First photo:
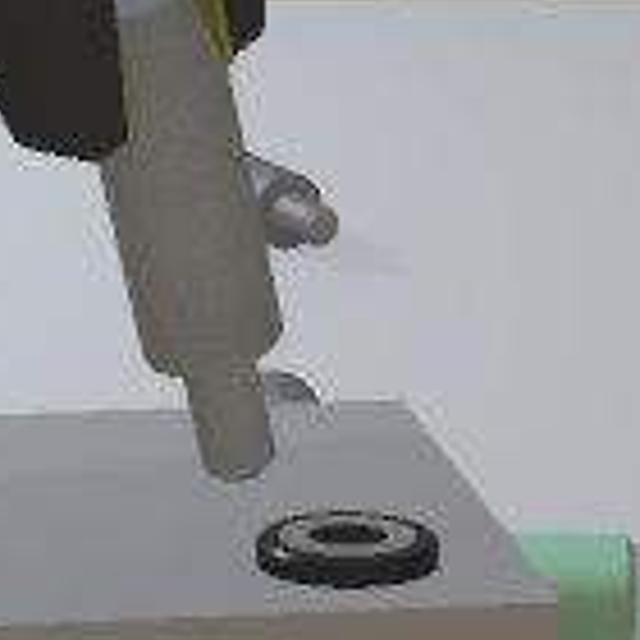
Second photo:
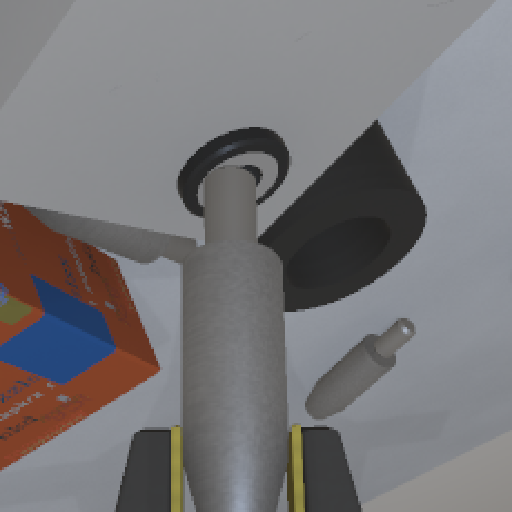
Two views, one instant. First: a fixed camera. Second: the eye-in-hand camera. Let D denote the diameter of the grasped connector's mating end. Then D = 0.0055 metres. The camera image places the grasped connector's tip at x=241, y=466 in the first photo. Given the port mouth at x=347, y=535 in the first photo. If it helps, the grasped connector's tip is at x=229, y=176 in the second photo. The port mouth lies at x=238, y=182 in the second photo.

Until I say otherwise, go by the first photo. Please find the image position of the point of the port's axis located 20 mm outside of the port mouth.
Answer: x=353, y=264
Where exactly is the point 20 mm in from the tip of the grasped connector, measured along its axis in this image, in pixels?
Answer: x=188, y=230
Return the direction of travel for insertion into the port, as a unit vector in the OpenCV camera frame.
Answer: [0.02, 0.94, 0.35]
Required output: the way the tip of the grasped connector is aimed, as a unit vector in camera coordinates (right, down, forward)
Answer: [0.24, 0.78, 0.58]
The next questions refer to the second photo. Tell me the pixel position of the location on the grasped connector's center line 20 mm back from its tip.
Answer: x=233, y=346
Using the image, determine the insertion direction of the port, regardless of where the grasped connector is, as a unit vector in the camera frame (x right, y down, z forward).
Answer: [-0.37, -0.86, 0.36]
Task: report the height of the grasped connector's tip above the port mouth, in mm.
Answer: 4.3
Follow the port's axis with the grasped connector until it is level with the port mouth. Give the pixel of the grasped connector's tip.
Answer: x=214, y=145
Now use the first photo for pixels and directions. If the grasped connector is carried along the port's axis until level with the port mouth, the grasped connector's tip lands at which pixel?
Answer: x=240, y=524
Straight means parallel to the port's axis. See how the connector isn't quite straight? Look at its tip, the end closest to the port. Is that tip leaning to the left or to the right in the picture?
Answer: Right
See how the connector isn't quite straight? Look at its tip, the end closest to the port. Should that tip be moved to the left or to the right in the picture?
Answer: Left
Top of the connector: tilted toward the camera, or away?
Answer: Toward
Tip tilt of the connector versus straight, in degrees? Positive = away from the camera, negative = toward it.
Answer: +17°
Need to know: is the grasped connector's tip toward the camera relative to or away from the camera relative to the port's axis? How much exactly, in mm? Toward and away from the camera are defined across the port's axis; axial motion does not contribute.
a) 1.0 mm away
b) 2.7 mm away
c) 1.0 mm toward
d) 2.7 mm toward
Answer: b
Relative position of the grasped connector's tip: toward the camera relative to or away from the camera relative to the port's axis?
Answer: Away
